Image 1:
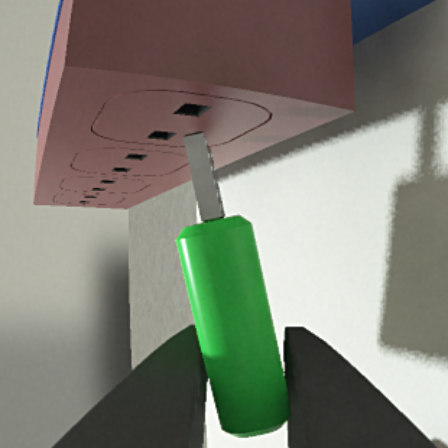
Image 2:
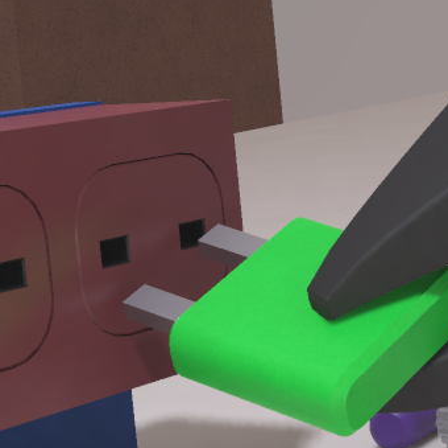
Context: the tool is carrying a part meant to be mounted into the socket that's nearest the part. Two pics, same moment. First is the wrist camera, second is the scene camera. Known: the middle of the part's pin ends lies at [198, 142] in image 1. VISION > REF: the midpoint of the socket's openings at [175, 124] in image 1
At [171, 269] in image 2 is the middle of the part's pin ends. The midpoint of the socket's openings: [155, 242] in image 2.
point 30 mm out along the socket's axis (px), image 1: [170, 265]
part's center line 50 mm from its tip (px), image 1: [247, 365]
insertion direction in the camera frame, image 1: [0.02, -1.00, 0.02]
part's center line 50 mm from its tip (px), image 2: [374, 339]
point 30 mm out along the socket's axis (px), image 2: [272, 243]
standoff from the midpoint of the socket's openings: 4 mm
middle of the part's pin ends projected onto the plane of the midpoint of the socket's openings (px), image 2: [158, 269]
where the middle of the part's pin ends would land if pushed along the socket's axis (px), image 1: [199, 126]

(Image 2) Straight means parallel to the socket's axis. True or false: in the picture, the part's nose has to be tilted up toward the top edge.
False

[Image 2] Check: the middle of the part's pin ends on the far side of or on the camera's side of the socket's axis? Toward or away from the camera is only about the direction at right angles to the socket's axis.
far side

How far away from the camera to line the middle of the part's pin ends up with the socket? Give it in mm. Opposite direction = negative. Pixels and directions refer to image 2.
-1

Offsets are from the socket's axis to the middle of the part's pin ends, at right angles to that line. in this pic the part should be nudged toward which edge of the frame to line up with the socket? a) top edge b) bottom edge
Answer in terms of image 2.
a

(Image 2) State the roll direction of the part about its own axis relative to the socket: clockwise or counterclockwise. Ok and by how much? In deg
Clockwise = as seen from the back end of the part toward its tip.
counterclockwise, 24.5 deg

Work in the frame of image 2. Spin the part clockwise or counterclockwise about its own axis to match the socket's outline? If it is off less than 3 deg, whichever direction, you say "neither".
clockwise

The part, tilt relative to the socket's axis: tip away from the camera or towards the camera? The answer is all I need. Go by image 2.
towards

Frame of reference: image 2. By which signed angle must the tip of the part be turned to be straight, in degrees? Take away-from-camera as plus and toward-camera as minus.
+2.7°
